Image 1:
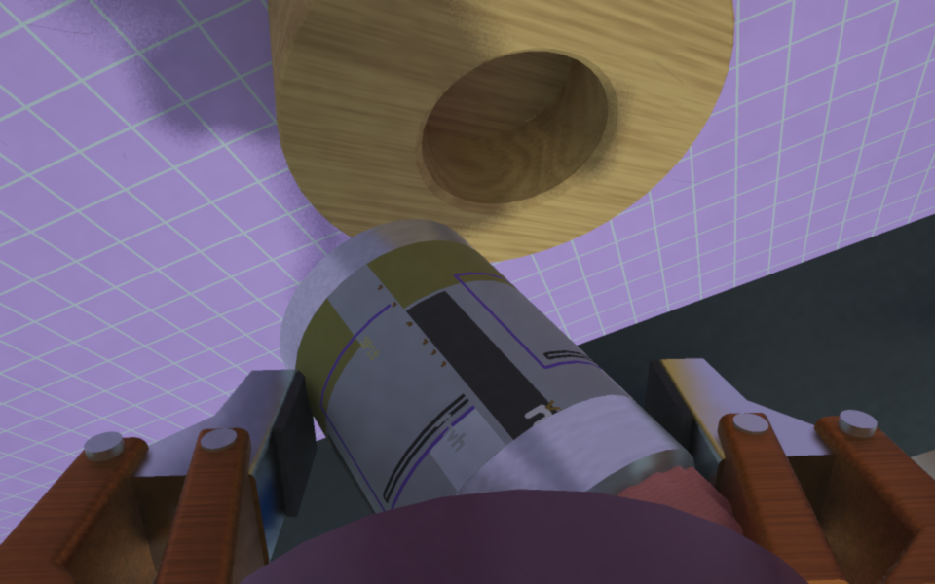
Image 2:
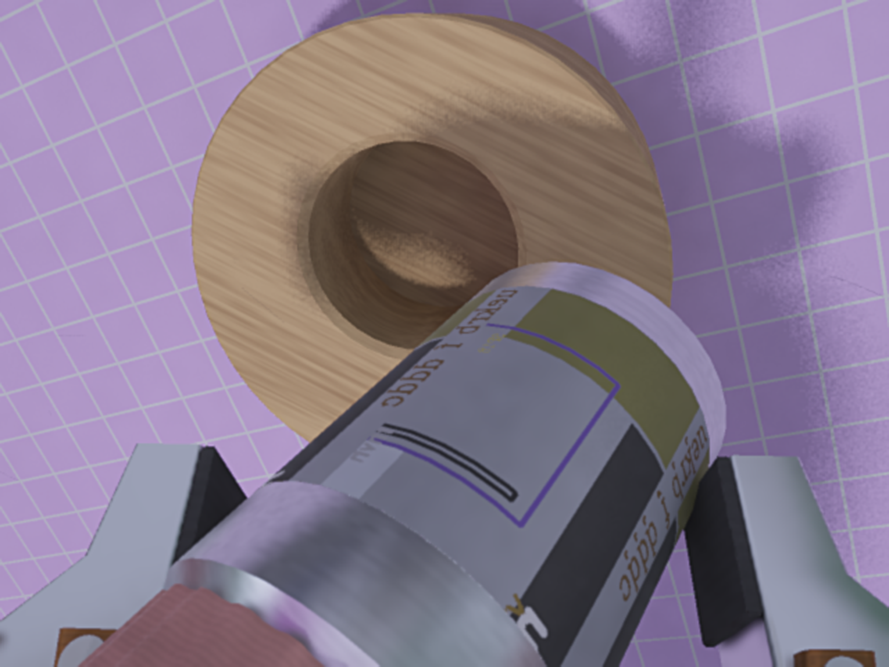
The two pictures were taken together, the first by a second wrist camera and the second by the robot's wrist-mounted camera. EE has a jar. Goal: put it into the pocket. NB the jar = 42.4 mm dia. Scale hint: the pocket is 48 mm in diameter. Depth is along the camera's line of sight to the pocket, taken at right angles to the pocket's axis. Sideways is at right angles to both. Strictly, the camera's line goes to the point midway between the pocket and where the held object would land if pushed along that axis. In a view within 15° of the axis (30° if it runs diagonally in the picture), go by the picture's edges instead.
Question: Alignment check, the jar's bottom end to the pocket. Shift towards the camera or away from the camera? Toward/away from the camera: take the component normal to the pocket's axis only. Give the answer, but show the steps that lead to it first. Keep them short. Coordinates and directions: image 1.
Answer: Image 1: leading end at [380, 308], pocket at [518, 141]
Image 2: leading end at [585, 382], pocket at [408, 254]
Let g be the gap along the axis, d the offset away from image 1's camera, and s the offset to the right in image 1
s ≈ -39.1 mm
In image 1 it looks 19.4 mm out along the axis: 0.7 g + 0.7 d + 0.12 s = 19.4
In image 2 it looks -3.4 mm out along the axis: 0.4 g - 0.59 d + 0.7 s = -3.4
Solving: g = 44.7 mm, d = -10.3 mm
Answer: away

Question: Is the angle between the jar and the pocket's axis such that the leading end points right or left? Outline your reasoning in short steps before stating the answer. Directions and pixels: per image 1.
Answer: Leading end at [380, 308]
30 mm back along its center line: [463, 411]
If it were straight, that would be at [405, 449]
The difference has a component of 67.0 px right
At about 5.88 px/mm, that's 67.0 / 5.88 = 11.4 mm
Its rear end leans asin(11.4 / 30) = 22° that way, so its leading end points left
Answer: left

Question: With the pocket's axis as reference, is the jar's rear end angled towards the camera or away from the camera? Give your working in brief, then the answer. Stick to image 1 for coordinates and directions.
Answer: If it were straight, the jar would be seen about 55° from end-on
It's seen about 48° from end-on
Its rear end leans 55 - 48 = 7° towards the camera, so its leading end points away from the camera
Answer: towards

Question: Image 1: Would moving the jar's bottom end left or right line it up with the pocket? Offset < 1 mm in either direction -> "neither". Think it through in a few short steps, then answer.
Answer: Leading end at [380, 308], pocket at [518, 141]
Gap along the axis ≈ 45.1 mm
Pushed straight in, it lands at [353, 153]
Its miss has a component of 161.3 px left
Scale that way ≈ 4.13 px/mm
Offset = 161.3 / 4.13 = 39.1 mm
Answer: right

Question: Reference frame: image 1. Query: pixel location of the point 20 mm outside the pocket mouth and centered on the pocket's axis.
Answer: [540, 198]

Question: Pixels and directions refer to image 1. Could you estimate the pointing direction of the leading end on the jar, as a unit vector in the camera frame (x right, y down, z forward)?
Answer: [-0.55, -0.57, 0.61]

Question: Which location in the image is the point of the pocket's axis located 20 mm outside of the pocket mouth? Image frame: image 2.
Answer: [380, 285]

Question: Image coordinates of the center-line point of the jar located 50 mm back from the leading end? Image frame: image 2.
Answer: [391, 638]

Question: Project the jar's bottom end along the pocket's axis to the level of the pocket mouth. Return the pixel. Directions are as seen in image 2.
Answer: [594, 283]
